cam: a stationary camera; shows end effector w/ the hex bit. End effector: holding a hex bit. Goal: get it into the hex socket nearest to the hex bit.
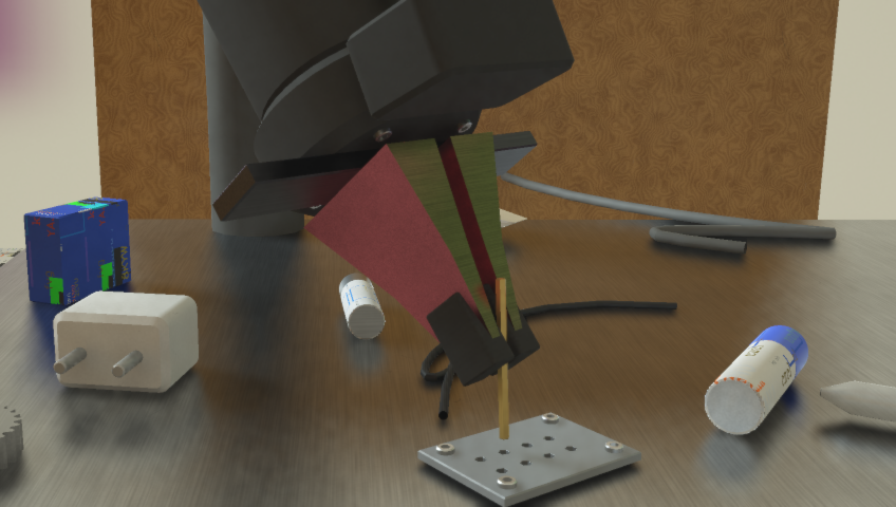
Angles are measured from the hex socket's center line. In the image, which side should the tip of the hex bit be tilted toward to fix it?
Left
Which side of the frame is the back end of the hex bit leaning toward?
Left
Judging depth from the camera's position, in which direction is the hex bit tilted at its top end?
Away from the camera's position
